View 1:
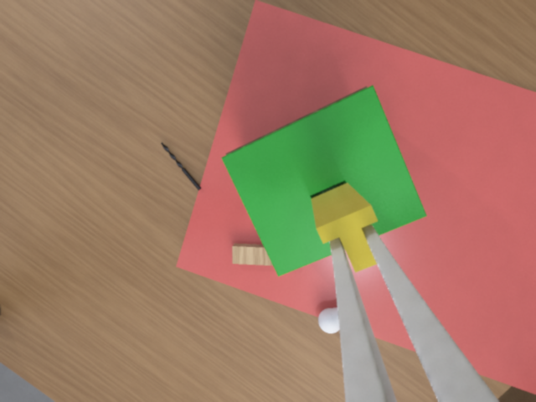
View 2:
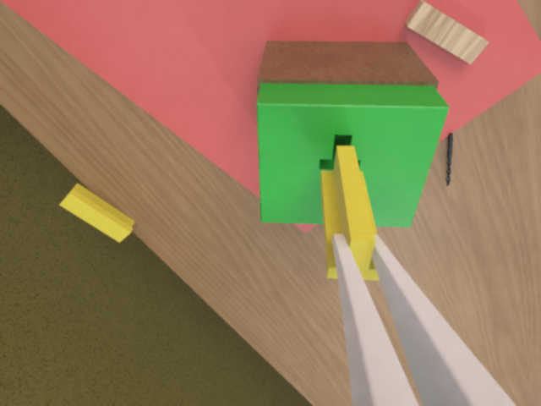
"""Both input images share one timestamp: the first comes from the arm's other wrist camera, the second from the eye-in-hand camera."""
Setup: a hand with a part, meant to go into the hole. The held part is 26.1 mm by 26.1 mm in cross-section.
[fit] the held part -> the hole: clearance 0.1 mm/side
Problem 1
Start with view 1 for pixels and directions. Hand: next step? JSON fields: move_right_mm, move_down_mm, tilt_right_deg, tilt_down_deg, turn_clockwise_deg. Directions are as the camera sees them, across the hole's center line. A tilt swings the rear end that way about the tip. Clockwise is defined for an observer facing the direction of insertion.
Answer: {"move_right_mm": 0.0, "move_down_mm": 0.0, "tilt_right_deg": 0, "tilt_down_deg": 0, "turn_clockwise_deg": 0}
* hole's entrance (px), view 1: (335, 204)
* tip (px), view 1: (336, 208)
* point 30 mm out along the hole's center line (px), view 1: (339, 213)
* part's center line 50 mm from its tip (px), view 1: (346, 226)
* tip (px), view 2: (342, 164)
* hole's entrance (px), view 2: (341, 153)
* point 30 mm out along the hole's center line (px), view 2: (345, 180)
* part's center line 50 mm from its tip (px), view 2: (351, 217)
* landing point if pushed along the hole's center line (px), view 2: (341, 153)
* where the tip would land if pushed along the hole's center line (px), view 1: (335, 204)
